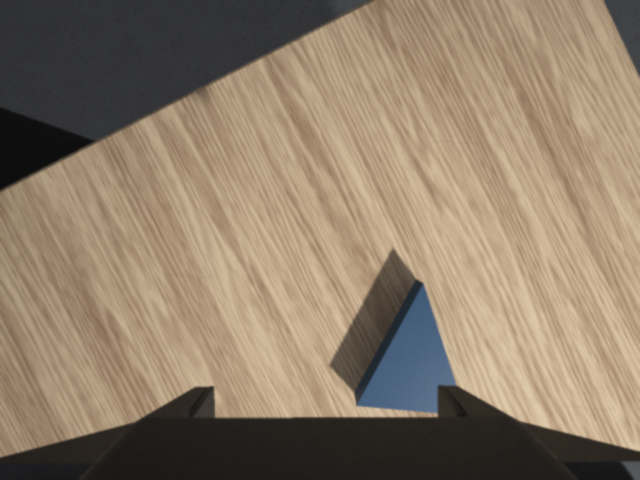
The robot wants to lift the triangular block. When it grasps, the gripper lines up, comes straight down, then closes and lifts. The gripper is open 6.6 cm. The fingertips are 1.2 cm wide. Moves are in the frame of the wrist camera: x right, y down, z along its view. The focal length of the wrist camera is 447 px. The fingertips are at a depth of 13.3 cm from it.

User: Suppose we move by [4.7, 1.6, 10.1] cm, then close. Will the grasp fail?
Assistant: No.

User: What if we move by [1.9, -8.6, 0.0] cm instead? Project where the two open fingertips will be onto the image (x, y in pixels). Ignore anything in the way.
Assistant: [278, 116] and [500, 114]

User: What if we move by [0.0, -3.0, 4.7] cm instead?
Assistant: [242, 288] and [406, 287]
